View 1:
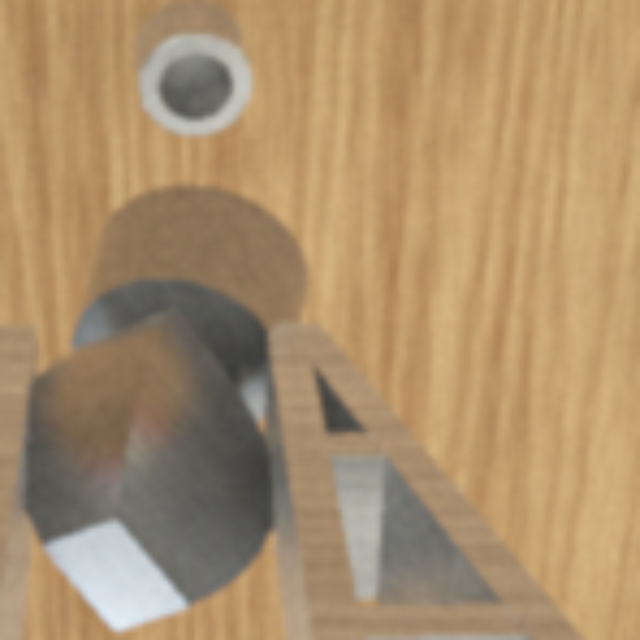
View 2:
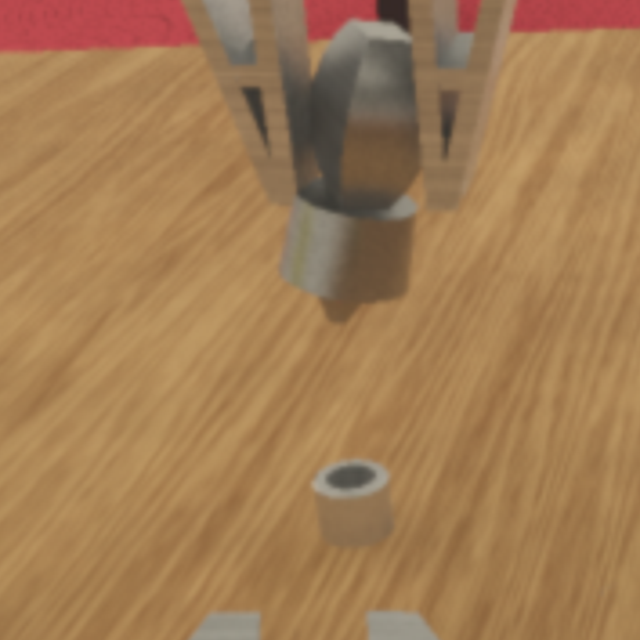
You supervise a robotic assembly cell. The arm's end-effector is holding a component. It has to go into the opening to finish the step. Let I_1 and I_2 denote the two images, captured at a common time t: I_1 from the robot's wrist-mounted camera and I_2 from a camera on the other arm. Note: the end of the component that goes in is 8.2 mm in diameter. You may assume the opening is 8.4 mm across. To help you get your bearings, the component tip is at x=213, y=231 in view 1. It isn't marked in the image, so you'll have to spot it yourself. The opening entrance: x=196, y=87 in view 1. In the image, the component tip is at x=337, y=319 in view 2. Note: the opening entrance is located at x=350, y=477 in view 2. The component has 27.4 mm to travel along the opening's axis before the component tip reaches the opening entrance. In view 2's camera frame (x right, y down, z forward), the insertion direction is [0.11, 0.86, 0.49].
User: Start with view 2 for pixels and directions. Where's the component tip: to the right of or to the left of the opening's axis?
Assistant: right
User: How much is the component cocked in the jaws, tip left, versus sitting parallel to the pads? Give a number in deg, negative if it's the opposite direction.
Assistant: 11
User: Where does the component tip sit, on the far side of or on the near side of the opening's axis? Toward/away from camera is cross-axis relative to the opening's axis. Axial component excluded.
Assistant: far side
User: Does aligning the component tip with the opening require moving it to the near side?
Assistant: yes
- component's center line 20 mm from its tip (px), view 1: x=176, y=362
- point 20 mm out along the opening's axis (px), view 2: x=336, y=367
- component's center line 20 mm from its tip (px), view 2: x=356, y=198
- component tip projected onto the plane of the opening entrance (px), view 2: x=355, y=470
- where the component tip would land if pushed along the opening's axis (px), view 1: x=193, y=106
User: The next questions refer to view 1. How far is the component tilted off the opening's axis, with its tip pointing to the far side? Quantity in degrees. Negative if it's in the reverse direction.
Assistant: -3
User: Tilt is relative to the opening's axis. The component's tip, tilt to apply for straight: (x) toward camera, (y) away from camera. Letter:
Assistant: y
